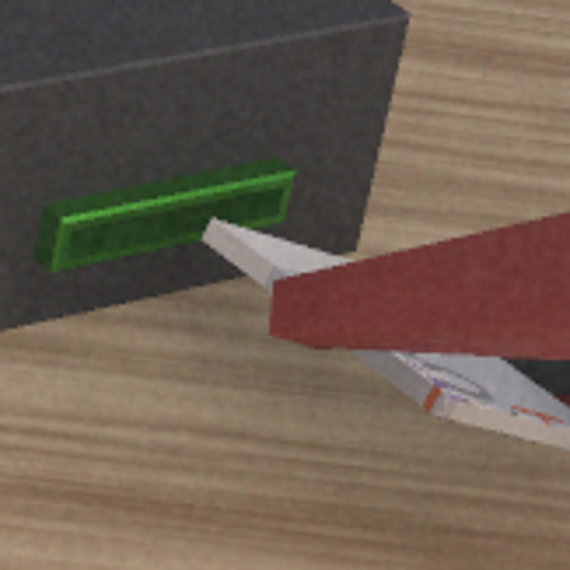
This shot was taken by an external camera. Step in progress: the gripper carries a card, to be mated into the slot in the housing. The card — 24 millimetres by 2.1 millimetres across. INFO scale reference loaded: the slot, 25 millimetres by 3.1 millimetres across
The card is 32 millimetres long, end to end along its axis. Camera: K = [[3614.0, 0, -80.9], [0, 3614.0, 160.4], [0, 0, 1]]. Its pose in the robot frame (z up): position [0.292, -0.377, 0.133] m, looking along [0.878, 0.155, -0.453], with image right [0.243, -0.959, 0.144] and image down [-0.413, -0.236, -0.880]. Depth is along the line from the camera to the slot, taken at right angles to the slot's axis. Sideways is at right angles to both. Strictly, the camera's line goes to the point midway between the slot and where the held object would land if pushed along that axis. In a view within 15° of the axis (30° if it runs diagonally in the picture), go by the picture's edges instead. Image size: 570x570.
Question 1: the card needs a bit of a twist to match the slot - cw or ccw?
ccw
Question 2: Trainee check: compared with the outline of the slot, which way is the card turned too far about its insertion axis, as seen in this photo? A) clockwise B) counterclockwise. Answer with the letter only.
A
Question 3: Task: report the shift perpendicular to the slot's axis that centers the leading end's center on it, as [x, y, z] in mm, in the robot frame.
[-5.1, 4.5, 0.2]
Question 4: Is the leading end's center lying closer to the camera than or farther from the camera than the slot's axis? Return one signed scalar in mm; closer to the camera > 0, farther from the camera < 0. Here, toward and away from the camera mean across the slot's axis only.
-5.6
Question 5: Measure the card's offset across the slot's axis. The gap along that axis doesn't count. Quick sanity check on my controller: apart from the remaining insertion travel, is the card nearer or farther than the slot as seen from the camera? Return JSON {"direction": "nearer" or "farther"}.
{"direction": "farther"}
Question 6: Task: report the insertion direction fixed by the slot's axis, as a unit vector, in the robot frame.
[0.66, 0.75, 0.00]
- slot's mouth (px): (177,222)
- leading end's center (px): (289,252)
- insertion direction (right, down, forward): [-0.56, -0.45, 0.70]
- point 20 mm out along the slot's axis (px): (317,328)
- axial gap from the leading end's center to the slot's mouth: 8.0 mm
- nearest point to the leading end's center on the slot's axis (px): (232,263)
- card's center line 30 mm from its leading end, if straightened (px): (511,417)
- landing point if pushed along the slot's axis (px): (234,212)
